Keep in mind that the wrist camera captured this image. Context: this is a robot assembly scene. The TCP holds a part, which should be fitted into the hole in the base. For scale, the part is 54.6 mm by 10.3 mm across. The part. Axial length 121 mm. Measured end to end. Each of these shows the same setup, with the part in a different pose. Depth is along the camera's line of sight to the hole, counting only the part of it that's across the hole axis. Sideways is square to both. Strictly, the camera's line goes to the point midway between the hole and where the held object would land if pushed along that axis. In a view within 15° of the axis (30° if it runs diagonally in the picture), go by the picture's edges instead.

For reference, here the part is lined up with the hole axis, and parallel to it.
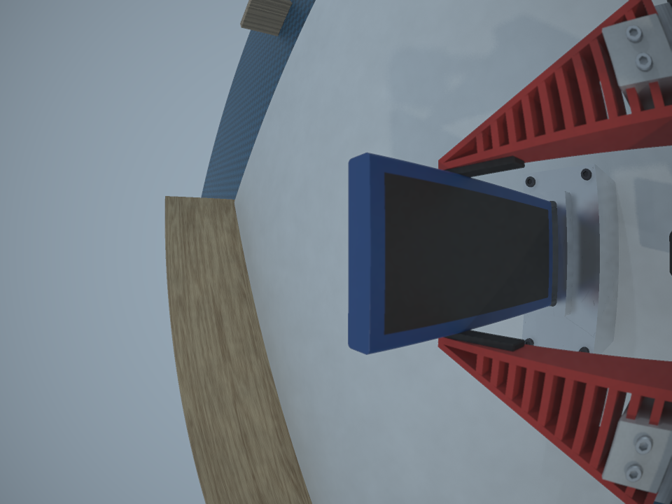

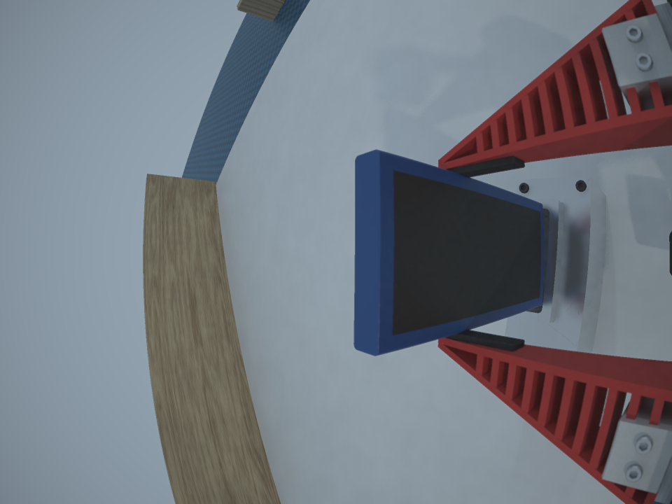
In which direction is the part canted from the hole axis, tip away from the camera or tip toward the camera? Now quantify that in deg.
0°
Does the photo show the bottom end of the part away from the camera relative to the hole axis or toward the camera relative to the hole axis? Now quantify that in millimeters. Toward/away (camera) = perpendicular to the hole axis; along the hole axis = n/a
0 mm
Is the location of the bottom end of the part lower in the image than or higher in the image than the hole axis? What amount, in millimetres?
Higher, 3 mm
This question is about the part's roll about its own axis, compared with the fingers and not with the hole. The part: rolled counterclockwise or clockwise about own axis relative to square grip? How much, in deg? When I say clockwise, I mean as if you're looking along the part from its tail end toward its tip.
0°
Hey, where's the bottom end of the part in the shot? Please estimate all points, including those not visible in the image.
[535, 254]

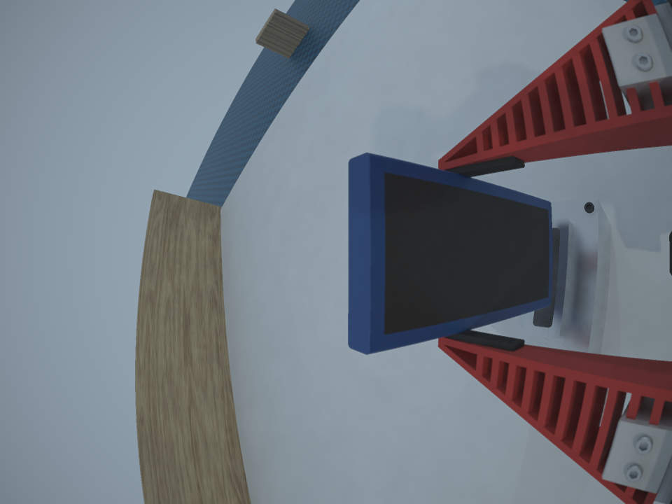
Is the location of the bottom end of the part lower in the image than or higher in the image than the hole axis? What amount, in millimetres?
Higher, 10 mm
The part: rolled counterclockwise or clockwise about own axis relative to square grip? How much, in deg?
0°
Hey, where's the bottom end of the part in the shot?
[544, 253]

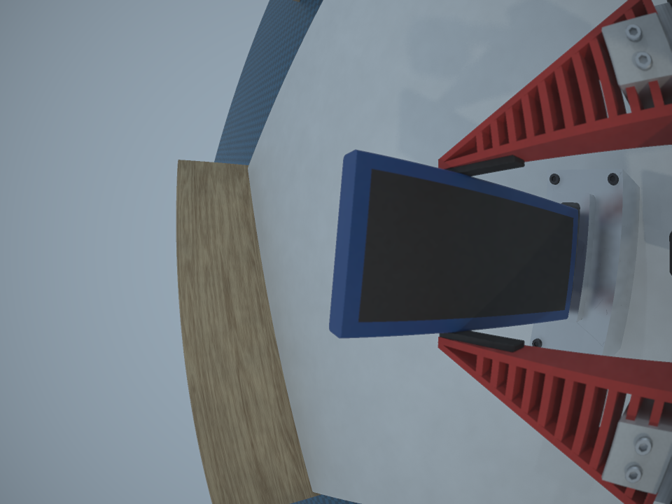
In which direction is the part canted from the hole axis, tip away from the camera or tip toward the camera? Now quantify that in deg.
Toward, 9°
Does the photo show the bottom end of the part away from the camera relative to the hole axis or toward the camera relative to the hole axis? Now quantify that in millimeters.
Toward, 3 mm
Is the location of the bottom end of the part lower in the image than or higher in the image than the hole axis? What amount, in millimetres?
Lower, 4 mm
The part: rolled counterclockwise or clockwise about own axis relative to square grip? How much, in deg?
Clockwise, 4°
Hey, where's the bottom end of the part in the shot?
[566, 263]
